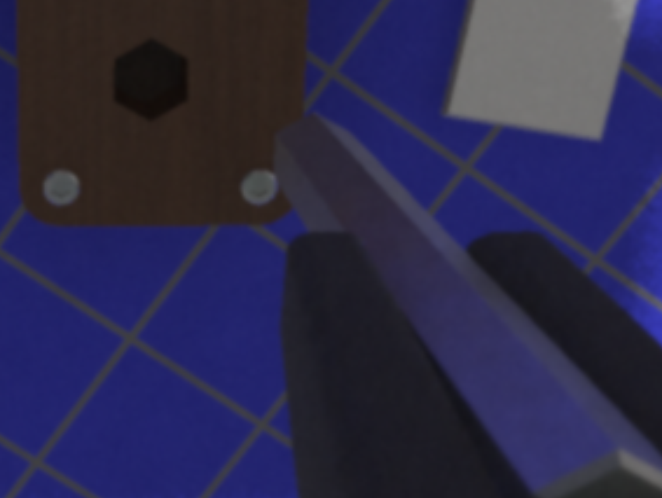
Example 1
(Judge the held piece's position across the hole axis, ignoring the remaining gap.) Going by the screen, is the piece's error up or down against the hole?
The error is down on the screen.
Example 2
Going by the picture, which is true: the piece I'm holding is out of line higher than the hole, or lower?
lower
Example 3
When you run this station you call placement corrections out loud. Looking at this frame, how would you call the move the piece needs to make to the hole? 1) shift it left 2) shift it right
1
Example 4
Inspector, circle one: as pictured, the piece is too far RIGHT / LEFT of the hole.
Right
